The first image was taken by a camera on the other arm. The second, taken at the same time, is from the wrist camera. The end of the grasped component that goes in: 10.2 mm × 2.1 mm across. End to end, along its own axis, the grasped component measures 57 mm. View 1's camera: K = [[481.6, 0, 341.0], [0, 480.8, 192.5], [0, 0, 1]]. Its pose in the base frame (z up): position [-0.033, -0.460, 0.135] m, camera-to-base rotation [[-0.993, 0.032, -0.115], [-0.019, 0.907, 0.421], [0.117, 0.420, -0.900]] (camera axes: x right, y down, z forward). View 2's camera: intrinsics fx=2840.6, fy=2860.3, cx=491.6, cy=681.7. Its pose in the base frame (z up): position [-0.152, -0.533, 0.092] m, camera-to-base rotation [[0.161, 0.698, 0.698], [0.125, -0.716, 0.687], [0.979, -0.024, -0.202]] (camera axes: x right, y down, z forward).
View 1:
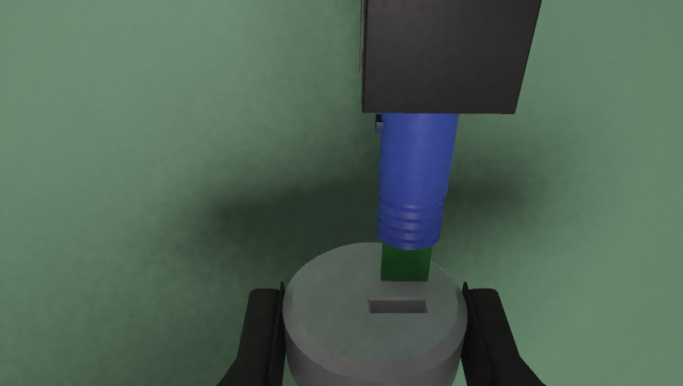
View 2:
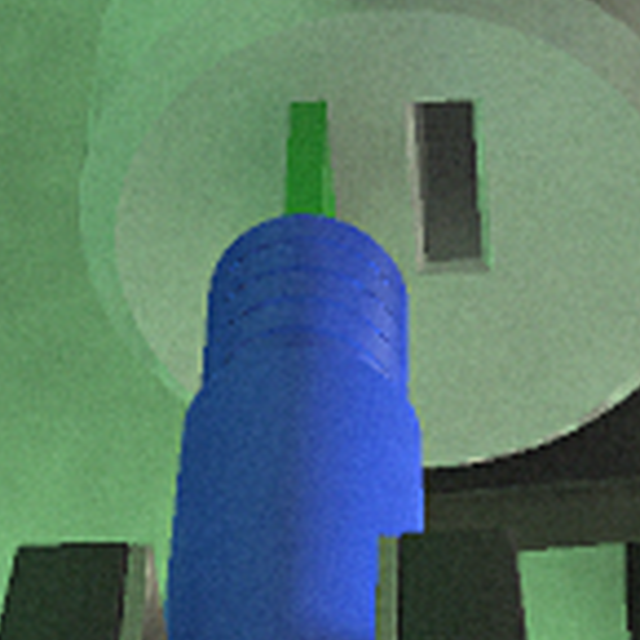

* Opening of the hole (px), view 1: [398, 304]
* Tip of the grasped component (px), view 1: [403, 278]
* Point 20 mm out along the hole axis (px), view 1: [405, 227]
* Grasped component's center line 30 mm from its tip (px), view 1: [415, 158]
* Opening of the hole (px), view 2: [448, 188]
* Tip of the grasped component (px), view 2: [315, 170]
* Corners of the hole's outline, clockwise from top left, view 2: [412, 108], [473, 105], [483, 265], [425, 268]
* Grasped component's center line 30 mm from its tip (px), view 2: [298, 525]
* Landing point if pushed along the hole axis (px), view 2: [315, 169]
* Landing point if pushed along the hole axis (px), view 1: [403, 278]
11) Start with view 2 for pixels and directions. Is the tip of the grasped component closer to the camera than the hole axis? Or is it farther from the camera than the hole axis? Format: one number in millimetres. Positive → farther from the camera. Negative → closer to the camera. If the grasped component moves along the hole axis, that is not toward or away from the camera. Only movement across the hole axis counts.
-1.2
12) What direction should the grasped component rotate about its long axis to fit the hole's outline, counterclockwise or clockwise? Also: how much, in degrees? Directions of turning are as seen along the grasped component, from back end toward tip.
Counterclockwise, 1°
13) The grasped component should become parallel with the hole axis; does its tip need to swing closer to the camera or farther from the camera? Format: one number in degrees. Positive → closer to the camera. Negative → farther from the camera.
0
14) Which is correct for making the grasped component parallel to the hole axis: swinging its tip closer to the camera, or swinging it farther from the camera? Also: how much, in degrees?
0°
